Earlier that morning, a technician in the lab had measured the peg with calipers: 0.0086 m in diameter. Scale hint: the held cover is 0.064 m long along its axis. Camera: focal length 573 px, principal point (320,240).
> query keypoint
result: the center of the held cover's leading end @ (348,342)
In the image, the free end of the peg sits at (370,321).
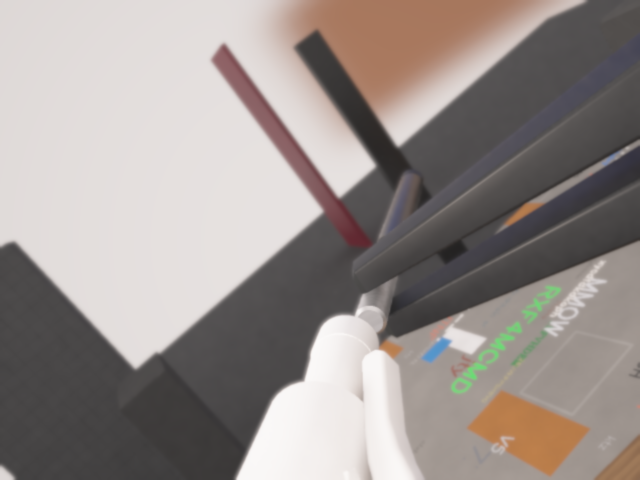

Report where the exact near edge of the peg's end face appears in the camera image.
(373,310)

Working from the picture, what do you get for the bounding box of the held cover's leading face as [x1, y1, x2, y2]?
[318, 314, 379, 368]

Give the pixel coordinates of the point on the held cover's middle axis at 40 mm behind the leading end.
(310,461)

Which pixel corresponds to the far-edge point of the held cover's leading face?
(340,366)

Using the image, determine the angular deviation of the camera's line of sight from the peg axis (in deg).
29°

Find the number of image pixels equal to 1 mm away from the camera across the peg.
3.4

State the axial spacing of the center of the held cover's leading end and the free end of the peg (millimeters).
16.8 mm

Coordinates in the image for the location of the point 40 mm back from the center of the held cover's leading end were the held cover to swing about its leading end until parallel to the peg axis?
(308,457)

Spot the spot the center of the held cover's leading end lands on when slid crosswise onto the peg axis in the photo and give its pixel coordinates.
(360,354)

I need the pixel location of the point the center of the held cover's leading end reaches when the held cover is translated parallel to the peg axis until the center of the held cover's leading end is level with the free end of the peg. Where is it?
(359,310)

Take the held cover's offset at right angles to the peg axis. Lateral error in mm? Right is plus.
-3.5 mm

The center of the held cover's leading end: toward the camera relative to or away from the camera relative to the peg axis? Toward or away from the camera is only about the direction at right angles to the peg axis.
Toward

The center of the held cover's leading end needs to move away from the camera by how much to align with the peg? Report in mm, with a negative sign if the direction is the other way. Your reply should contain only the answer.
2.3

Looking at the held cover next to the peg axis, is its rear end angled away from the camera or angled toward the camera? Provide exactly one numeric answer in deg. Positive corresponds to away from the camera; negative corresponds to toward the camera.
1
